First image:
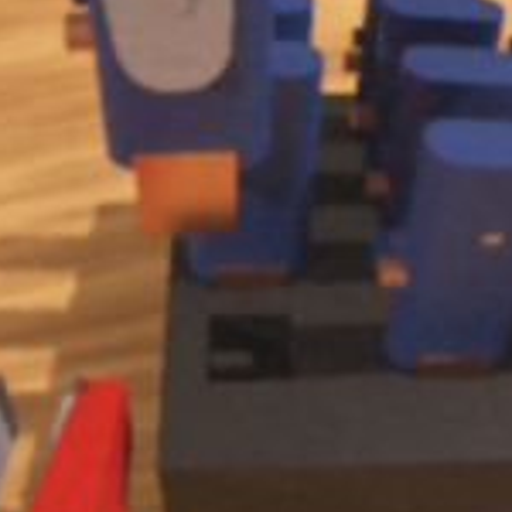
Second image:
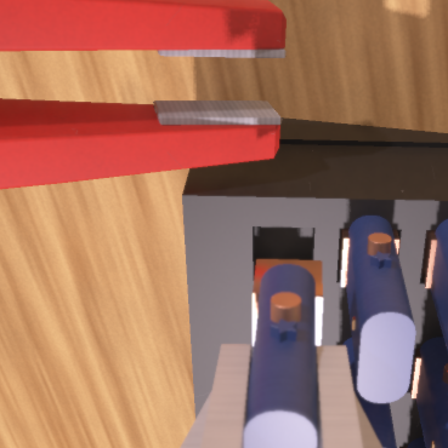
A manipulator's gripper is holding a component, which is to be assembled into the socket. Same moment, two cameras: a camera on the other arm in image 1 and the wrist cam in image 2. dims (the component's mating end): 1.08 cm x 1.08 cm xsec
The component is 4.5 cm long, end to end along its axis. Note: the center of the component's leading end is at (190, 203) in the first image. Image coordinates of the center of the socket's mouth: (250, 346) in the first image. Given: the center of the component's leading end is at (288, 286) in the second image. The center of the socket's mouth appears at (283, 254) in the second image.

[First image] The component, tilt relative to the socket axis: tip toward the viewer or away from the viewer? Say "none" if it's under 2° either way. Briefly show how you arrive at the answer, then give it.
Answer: Tip at (190, 203)
10 mm back along its center line: (186, 137)
If it were straight, that would be at (186, 135)
The difference has a component of 1.1 px toward the viewer
At about 5.31 px/mm, that's 1.1 / 5.31 = 0.2 mm
Its rear end leans asin(0.2 / 10) = 1° that way, so its tip points away from the viewer
Answer: none
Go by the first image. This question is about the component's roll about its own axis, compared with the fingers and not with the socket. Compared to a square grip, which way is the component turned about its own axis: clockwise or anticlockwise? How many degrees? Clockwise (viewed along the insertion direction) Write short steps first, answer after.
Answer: Across its tip, its midline runs from (147, 203) to (233, 203)
Square in the fingers, that would run from (147, 203) to (233, 203)
So it's rolled about 0°
Answer: 0°
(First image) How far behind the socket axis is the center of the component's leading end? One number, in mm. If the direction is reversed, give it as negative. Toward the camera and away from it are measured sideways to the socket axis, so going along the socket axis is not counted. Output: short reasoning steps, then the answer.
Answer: The first image: tip at (190, 203), socket at (250, 346)
The second image: tip at (288, 286), socket at (283, 254)
Let g be the gap along the axis, d the offset away from the first image's camera, and s the offset to the right in the first image
s ≈ -7.4 mm
In the first image it looks 16.9 mm out along the axis: 0.63 g + 0.78 d + 0.04 s = 16.9
In the second image it looks 1.1 mm across the axis (right is positive): 1.0 d + 0.03 s = 1.1
Solving: g = 25.7 mm, d = 1.3 mm
Answer: 1.3
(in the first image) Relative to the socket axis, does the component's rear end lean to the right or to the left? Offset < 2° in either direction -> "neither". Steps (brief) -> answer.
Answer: Tip at (190, 203)
10 mm back along its center line: (186, 137)
If it were straight, that would be at (186, 135)
The difference has a component of 0.1 px to the left
At about 8.99 px/mm, that's 0.1 / 8.99 = 0.0 mm
Its rear end leans asin(0.0 / 10) = 0° that way
Answer: neither
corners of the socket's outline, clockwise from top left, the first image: (208, 313), (292, 313), (296, 381), (206, 381)
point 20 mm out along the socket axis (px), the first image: (252, 243)
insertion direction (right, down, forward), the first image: [-0.05, 0.65, 0.76]
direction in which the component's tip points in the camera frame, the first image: [-0.05, 0.63, 0.77]
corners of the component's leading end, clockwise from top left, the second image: (258, 258), (320, 260), (318, 313), (258, 311)
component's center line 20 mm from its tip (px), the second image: (285, 353)
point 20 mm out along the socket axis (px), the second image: (282, 306)
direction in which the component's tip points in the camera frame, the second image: [0.01, -0.55, 0.83]
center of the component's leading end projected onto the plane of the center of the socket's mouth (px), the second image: (289, 221)
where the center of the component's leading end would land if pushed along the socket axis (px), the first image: (198, 340)
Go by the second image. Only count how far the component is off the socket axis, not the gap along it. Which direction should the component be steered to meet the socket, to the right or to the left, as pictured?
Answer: It should be steered to the left.
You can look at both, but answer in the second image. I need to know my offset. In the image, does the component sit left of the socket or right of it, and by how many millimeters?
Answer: Right of it, 1.1 mm
